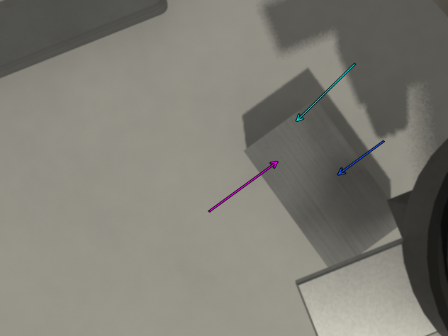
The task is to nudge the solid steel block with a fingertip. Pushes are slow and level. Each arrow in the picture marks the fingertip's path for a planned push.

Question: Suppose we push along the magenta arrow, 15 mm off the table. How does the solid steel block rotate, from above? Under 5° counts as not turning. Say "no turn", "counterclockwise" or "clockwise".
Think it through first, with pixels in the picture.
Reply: The push goes from (209, 211) to (277, 162).
In the picture, it goes mostly right.
The center of mass is at (321, 185).
The push's line passes above the center of mass.
Pushing right, above the center of mass, turns it clockwise.
Answer: clockwise
